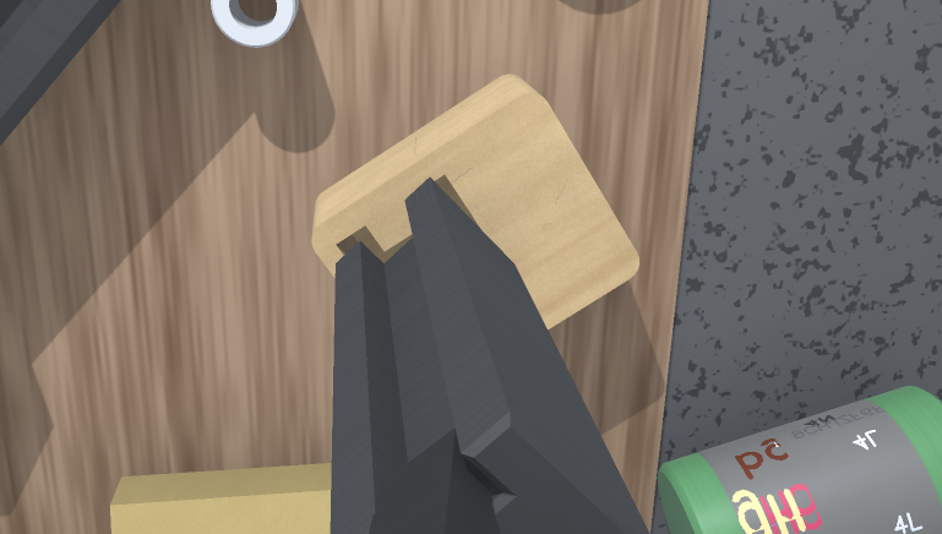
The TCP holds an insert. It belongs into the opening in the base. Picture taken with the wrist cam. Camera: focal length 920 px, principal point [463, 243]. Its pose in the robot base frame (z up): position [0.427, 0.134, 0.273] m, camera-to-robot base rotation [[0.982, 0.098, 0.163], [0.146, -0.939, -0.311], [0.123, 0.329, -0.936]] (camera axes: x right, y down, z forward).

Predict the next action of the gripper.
Twist the insert 10° clockwise, as seen from its tail end. Then guide it straight in.
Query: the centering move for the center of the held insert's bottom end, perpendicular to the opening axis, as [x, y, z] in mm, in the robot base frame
[0.0, -0.2, 0.0]
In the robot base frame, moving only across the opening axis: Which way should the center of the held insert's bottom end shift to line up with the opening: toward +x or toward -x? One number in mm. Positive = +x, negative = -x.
0.0
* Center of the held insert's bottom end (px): [426, 262]
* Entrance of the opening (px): [425, 260]
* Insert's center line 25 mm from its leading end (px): [434, 296]
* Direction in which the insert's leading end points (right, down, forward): [-0.12, -0.33, 0.94]
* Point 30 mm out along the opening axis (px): [435, 301]
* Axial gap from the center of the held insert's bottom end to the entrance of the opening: 2.1 mm
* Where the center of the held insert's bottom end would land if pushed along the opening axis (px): [425, 259]
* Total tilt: 0°
